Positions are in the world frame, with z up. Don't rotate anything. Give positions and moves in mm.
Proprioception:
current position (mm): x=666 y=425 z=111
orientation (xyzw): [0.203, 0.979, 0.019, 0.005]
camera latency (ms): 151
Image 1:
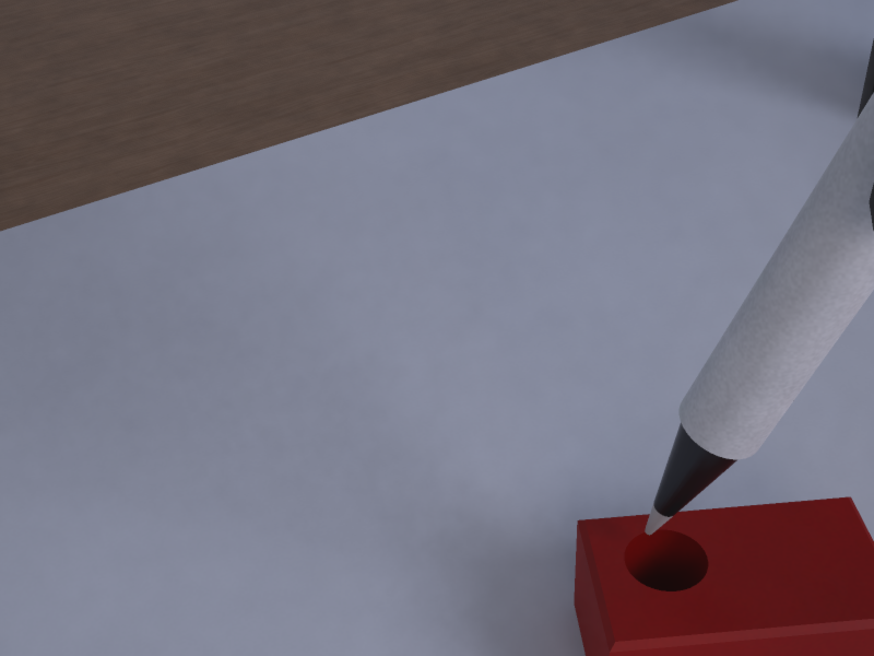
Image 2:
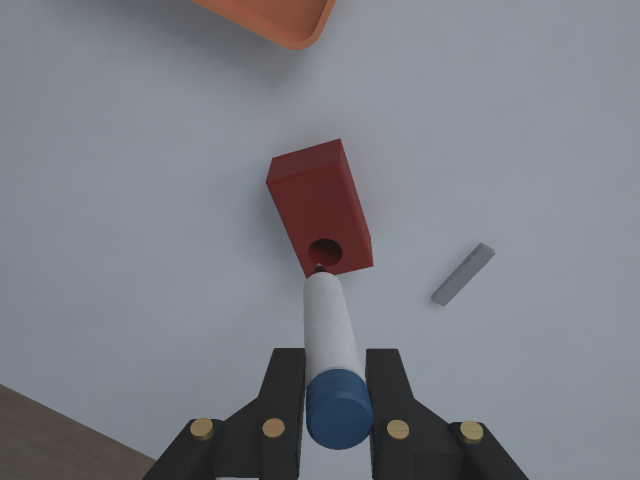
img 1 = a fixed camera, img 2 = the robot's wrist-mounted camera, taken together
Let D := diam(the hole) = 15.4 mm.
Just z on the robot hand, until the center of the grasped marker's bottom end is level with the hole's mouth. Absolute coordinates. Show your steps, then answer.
Now at x=666 y=425 z=111
Move by x=0 y=0 z=-4
x: 666 + 0 = 666
y: 425 + 0 = 425
z: 111 - 4 = 107
Final answer: x=666 y=425 z=107
